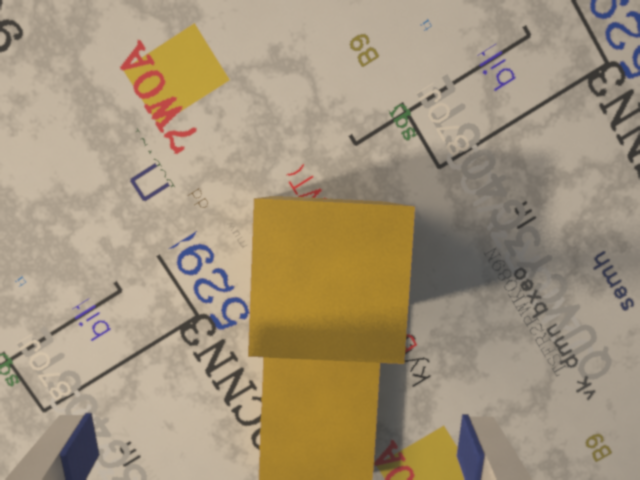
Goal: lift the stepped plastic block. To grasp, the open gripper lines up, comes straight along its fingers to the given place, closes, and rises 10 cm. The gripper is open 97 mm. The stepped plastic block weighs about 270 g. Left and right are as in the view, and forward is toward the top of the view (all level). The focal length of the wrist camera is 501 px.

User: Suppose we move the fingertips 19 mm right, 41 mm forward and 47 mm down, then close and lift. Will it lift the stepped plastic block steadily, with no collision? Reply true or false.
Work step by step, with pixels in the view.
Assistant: Open fingertips: (203, 257) and (477, 259)
Their height above the table: 68 mm
Way in: clear.
The fingers overlap it by 8 mm from their tips.
Width at the pads: 55 mm
Once gripped, the pads press on it head-on.
Weight: about 270 g
Center of mass: (325, 303)
The pads can hold that.
Answer: true

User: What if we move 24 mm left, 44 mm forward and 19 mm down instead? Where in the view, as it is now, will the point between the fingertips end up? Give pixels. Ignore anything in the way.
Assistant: (201, 260)

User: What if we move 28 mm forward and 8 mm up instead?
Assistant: (274, 341)

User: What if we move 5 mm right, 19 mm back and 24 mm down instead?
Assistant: (301, 453)

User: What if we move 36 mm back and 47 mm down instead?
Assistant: (288, 464)

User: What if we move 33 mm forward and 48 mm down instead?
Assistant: (287, 279)

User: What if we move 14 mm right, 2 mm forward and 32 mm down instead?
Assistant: (328, 380)
